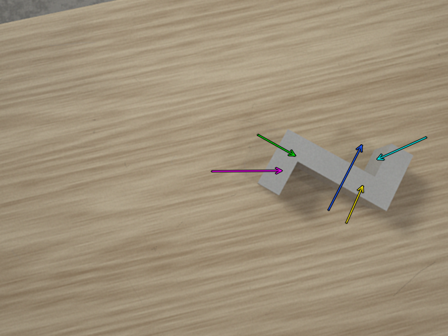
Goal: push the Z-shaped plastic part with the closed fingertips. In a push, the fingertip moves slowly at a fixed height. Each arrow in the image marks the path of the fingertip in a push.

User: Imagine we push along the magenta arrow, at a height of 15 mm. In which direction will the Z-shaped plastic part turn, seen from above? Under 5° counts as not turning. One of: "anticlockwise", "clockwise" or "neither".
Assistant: neither

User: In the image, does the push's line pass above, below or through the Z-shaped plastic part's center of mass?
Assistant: Through it

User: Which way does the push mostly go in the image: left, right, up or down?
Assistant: right

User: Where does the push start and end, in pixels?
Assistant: From [211, 171] to [281, 170]
